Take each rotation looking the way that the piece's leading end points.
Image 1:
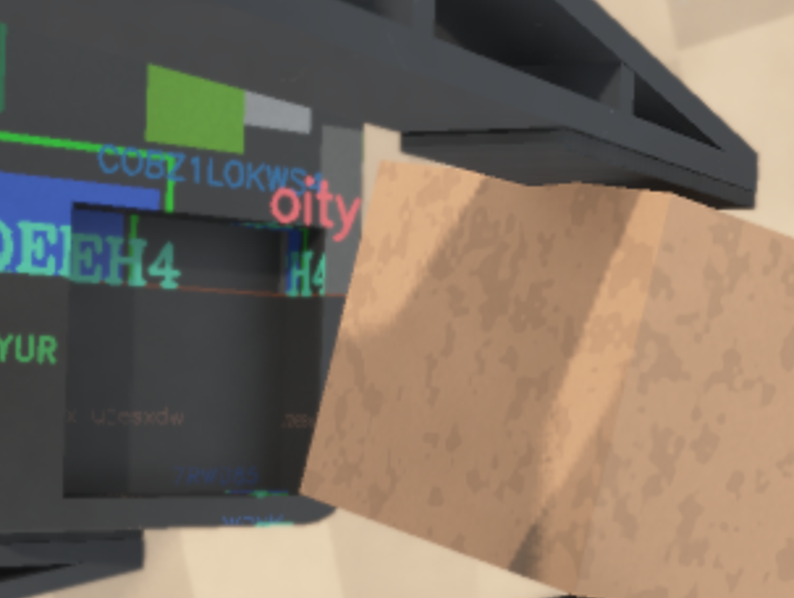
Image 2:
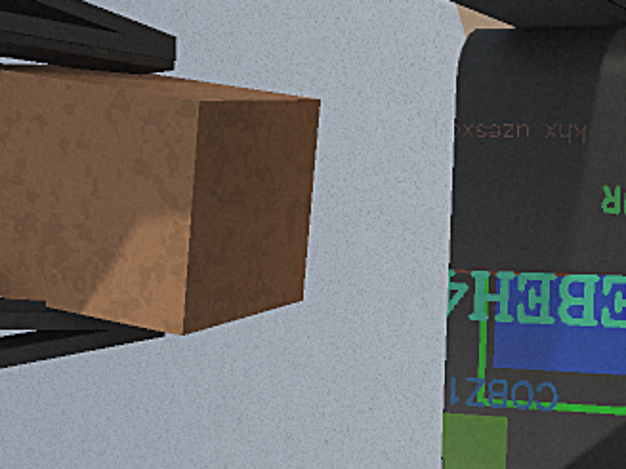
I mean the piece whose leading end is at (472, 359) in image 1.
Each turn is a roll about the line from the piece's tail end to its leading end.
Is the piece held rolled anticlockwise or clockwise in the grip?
clockwise
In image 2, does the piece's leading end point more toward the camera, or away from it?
toward
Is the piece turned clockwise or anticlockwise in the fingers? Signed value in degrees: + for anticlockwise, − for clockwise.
-9
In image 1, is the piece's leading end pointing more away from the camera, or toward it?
away
